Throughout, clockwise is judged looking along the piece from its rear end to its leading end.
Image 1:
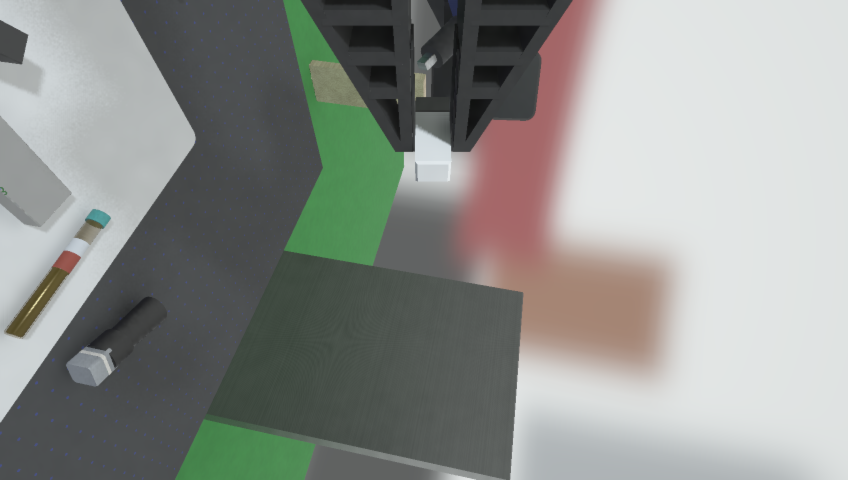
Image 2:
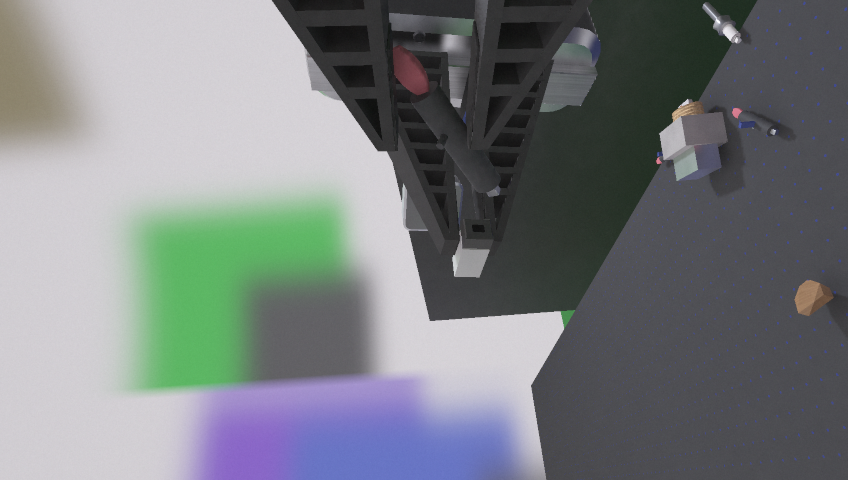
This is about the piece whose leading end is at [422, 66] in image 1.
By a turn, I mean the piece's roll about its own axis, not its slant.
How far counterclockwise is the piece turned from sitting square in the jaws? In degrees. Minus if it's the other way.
-23
